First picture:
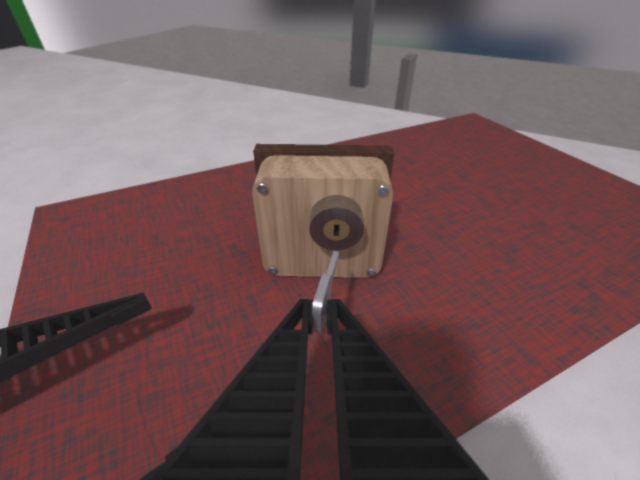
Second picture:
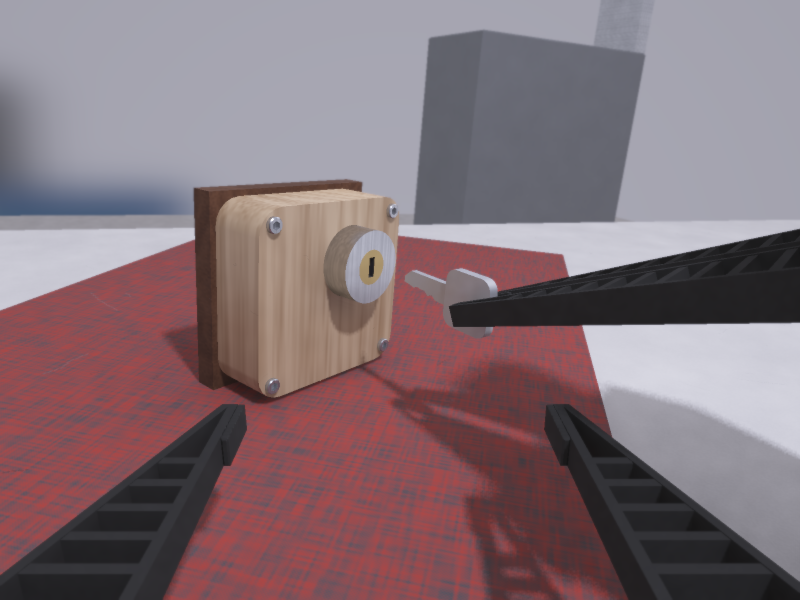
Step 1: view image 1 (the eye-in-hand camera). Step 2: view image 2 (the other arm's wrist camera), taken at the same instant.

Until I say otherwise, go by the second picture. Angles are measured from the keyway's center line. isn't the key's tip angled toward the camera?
no

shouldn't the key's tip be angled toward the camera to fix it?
yes

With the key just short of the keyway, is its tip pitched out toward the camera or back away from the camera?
Back away from the camera

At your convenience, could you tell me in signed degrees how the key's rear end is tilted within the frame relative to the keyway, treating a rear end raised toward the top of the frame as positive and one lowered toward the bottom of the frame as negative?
-4°
